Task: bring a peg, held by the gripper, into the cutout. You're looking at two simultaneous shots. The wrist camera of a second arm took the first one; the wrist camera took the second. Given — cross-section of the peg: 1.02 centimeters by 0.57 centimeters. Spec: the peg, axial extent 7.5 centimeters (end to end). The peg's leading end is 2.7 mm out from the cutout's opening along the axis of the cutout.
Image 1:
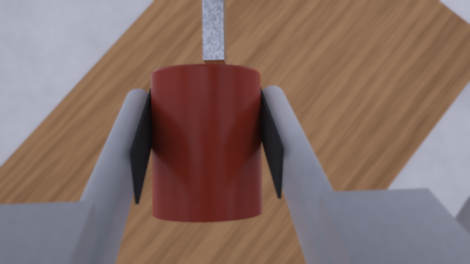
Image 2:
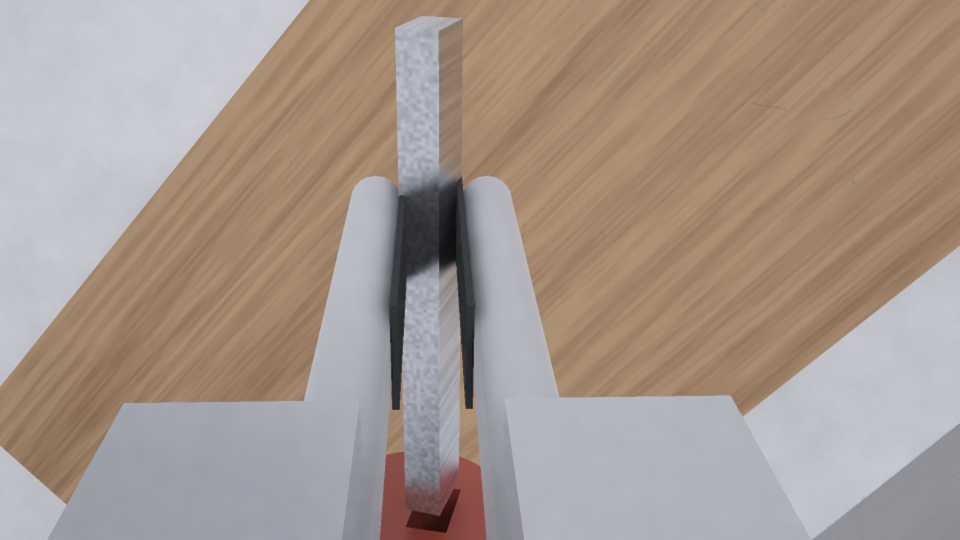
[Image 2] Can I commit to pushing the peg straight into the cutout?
Not yet. Turn the peg 5 degrees anticlockwise, as seen from its rear end. Then slide it straight in.
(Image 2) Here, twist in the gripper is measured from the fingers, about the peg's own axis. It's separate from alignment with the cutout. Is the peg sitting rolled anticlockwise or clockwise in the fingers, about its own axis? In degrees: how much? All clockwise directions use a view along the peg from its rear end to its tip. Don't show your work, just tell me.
19 degrees clockwise
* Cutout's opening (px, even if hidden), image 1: (216, 72)
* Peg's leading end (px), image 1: (215, 63)
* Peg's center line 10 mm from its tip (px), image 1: (214, 28)
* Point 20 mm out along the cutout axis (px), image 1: (215, 2)
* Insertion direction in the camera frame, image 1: [0.02, 1.00, -0.02]
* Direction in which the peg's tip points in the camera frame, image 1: [0.02, 1.00, -0.02]
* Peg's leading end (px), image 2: (432, 492)
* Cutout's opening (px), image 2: (434, 507)
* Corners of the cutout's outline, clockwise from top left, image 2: (422, 484), (461, 489), (446, 533), (405, 527)
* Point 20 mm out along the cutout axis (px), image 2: (433, 404)
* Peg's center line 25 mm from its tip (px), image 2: (432, 360)
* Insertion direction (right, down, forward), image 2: [-0.02, 0.91, 0.41]
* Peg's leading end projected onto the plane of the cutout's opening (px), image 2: (432, 506)
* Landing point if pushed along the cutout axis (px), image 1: (215, 72)
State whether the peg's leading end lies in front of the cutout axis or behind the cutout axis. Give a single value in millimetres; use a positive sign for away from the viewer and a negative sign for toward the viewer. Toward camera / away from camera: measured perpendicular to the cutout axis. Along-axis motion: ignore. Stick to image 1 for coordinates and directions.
0.4
